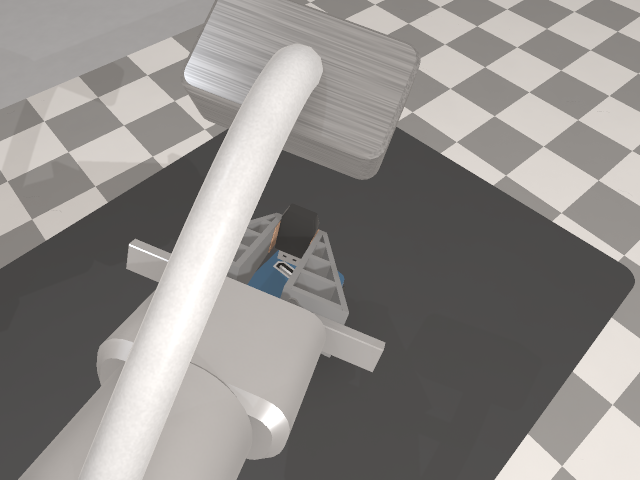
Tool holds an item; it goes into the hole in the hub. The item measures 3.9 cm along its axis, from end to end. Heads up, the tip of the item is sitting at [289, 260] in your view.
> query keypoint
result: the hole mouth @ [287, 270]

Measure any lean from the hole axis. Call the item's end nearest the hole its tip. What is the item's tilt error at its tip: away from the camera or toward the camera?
The tip is off by 12.8° toward the camera.

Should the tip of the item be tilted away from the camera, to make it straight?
Yes

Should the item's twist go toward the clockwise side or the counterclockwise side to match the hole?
clockwise

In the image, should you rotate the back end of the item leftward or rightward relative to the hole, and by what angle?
Leftward, 7.8°

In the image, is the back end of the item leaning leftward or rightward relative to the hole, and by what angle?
Rightward, 7.8°

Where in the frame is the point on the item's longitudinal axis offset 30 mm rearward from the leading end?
[299, 224]

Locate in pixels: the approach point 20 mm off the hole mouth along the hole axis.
[288, 253]

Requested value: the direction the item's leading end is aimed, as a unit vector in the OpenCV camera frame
[-0.22, 0.69, 0.69]

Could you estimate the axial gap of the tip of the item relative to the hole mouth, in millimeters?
10.2 mm

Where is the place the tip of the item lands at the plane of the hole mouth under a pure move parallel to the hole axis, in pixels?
[289, 268]

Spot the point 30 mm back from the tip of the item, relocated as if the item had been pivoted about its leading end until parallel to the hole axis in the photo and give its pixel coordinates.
[291, 232]
